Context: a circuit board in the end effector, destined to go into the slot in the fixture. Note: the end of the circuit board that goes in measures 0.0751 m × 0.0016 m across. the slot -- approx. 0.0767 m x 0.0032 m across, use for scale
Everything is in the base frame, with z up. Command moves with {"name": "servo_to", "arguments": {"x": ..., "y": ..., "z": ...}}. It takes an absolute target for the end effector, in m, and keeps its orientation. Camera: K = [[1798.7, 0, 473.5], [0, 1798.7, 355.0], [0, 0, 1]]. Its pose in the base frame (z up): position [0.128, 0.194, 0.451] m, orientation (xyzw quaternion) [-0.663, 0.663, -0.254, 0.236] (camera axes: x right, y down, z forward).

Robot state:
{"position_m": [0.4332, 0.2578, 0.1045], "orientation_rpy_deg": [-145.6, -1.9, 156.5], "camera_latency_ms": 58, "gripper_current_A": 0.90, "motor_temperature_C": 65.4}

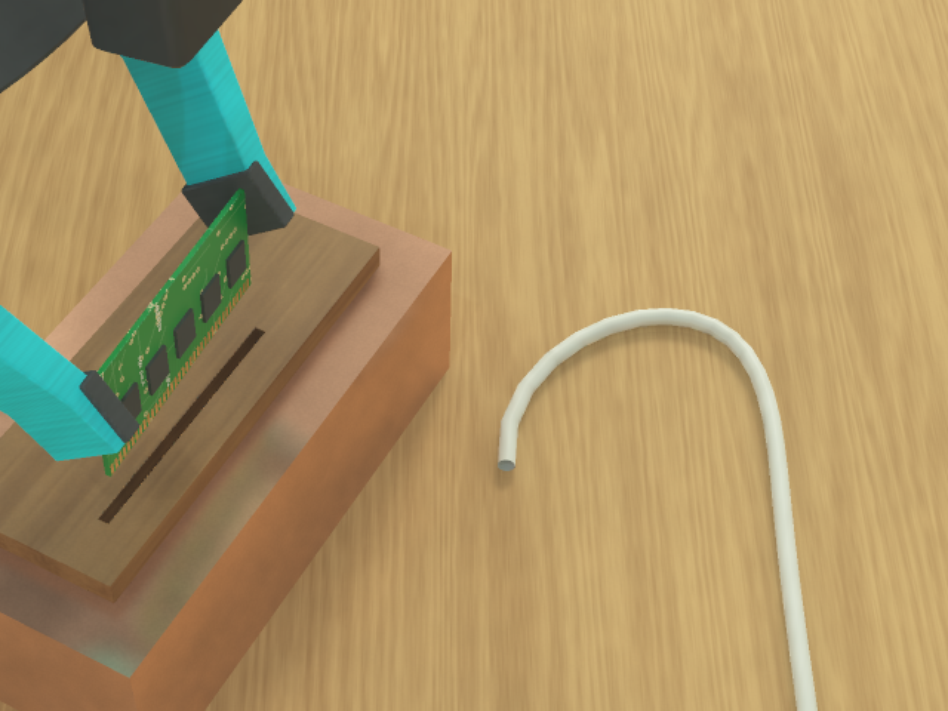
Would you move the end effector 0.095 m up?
{"name": "servo_to", "arguments": {"x": 0.4332, "y": 0.2578, "z": 0.1995}}
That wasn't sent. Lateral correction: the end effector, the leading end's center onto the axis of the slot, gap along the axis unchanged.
{"name": "servo_to", "arguments": {"x": 0.4357, "y": 0.2594, "z": 0.1045}}
